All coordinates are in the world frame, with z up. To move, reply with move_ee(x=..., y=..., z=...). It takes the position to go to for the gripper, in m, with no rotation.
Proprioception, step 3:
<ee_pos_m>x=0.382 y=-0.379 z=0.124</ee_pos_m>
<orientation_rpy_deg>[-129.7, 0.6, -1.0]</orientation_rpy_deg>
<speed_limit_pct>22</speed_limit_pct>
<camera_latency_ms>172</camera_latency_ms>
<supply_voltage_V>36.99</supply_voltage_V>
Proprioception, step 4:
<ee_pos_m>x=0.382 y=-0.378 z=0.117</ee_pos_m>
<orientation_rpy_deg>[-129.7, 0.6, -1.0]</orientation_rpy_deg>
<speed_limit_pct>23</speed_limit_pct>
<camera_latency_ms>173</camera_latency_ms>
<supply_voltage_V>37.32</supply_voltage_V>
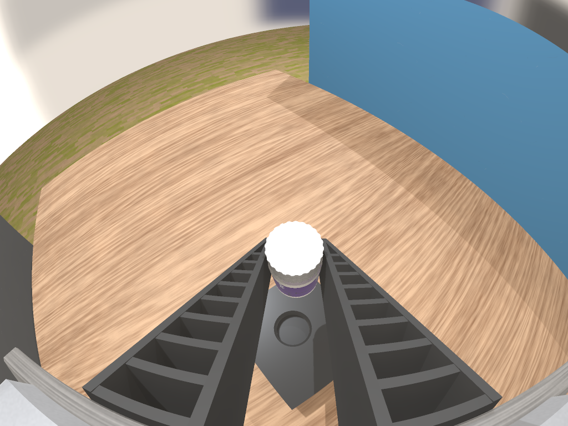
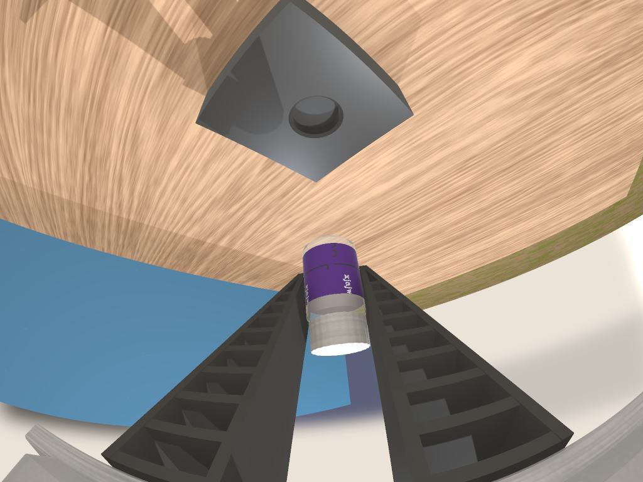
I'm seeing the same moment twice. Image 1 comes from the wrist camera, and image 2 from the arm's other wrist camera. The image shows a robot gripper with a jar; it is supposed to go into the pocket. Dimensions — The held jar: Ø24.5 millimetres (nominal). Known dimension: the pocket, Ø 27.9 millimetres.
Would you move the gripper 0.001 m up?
move_ee(x=0.382, y=-0.378, z=0.118)
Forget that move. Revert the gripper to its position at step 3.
move_ee(x=0.382, y=-0.379, z=0.124)
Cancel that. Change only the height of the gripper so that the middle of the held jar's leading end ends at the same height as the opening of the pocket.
move_ee(x=0.382, y=-0.378, z=0.044)
